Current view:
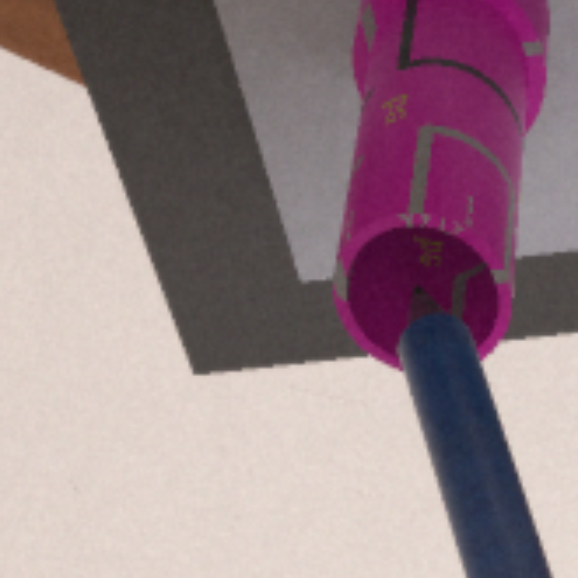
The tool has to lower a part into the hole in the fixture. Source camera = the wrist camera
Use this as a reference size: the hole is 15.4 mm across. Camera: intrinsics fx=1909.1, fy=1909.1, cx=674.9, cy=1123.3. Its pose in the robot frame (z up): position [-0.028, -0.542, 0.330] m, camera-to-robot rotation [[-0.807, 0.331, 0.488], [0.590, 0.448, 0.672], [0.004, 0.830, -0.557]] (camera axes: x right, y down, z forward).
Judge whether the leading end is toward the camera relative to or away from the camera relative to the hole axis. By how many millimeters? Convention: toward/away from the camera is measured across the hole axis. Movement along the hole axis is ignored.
2 mm toward

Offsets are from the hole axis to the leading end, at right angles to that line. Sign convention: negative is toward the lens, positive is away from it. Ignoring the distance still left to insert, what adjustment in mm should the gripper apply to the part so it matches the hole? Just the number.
2

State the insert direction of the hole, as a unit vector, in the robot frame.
[0.00, 0.00, -1.00]

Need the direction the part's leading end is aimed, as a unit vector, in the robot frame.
[0.17, -0.21, -0.96]

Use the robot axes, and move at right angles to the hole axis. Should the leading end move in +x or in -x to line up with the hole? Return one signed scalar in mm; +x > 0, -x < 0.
1

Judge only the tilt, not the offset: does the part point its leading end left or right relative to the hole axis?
Left

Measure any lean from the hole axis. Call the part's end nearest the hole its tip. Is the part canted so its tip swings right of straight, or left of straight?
Left
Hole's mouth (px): [422, 297]
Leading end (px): [417, 288]
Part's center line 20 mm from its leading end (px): [459, 420]
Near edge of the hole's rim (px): [431, 227]
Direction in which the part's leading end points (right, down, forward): [-0.26, -0.84, 0.48]
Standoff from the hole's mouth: 1 mm
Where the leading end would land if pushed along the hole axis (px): [418, 280]
